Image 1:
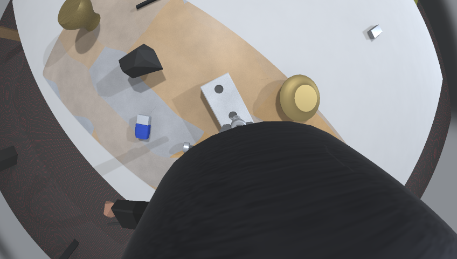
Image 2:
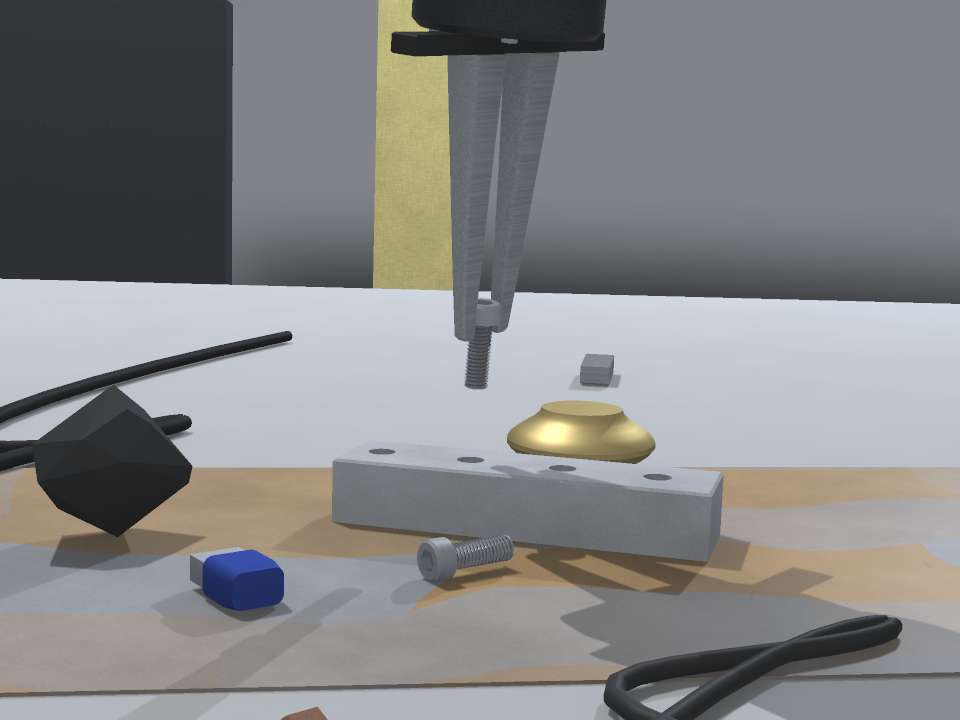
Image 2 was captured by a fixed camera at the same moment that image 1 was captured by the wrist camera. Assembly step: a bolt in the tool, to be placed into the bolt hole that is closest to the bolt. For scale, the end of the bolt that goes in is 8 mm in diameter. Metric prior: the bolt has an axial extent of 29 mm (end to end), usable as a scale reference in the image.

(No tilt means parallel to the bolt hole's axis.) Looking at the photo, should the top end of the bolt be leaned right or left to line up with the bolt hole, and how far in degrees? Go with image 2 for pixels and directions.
Left, 3°
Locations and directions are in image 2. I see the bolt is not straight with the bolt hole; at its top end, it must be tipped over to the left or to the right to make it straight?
It must be tipped to the left.
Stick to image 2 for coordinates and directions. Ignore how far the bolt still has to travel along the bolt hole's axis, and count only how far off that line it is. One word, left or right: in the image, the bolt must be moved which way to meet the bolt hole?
left
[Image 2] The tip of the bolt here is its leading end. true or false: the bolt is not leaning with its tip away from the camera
false
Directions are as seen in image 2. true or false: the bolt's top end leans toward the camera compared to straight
true
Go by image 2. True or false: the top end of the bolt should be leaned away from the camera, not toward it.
True
